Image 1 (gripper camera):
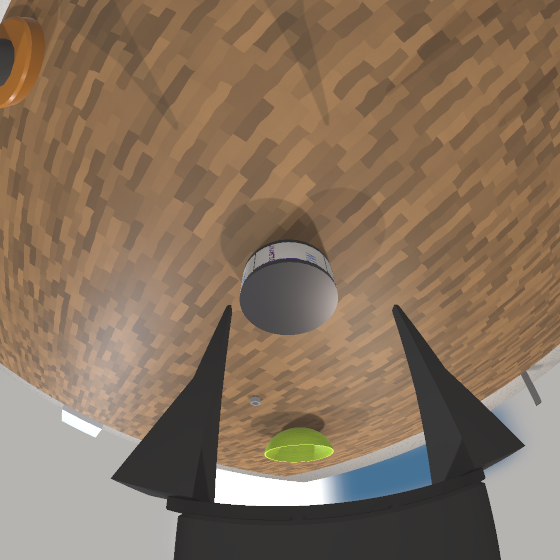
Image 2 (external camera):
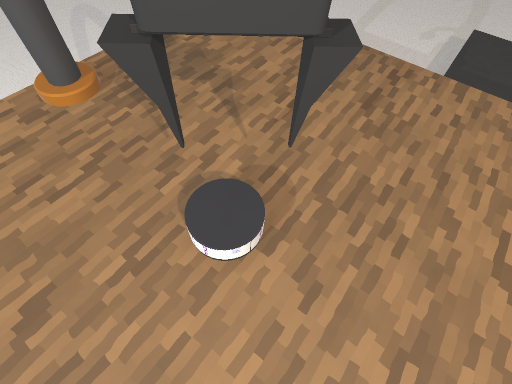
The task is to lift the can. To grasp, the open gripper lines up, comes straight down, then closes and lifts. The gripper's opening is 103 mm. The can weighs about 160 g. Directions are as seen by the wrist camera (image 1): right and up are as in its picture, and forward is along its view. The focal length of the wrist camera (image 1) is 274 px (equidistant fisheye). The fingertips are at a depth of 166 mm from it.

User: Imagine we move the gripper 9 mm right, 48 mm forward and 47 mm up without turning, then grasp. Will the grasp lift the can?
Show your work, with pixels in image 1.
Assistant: Open fingertips: [254, 242] and [379, 245]
Their height above the table: 21 mm
Way in: clear.
Between the pads: nothing. They close 5 mm to the side of it.
Answer: No
